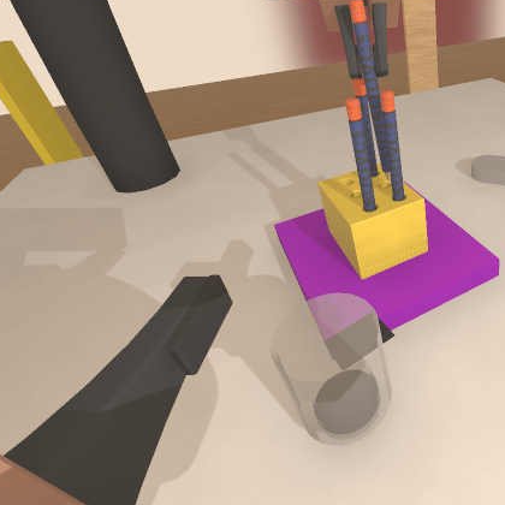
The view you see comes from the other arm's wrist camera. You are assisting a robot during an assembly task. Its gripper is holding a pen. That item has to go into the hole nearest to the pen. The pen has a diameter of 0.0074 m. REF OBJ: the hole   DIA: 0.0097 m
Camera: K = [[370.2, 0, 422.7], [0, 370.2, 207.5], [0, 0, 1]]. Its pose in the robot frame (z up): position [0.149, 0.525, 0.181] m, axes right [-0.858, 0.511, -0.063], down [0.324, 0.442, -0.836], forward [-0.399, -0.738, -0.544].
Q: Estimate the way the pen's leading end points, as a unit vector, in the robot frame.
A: [-0.05, 0.02, -1.00]
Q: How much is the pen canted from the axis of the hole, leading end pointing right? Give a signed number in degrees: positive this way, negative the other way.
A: 3.1
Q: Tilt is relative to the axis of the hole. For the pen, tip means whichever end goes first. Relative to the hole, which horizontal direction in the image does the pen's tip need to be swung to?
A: Left
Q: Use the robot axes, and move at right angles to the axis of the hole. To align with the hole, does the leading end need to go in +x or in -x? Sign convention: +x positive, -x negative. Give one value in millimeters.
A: 2.5
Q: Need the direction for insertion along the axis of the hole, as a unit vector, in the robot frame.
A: [0.00, 0.00, -1.00]
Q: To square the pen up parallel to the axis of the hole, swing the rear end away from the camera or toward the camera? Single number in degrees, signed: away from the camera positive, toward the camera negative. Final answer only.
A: 0.2
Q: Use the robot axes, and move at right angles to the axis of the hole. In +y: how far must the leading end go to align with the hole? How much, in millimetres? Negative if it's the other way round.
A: -3.6
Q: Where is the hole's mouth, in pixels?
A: [385, 184]
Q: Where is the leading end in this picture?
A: [390, 183]
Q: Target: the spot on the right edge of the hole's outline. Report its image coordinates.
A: [392, 183]
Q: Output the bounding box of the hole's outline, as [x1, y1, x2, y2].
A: [378, 181, 392, 188]
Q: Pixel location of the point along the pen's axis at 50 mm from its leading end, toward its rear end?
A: [376, 111]
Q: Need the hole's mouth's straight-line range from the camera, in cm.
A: 25.6 cm
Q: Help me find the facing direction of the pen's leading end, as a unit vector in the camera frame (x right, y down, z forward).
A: [0.12, 0.83, 0.55]
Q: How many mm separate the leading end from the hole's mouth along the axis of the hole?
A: 2.1 mm
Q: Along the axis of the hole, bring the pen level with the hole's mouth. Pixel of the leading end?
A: [390, 185]
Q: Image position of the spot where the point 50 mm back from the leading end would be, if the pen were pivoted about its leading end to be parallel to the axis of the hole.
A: [381, 111]
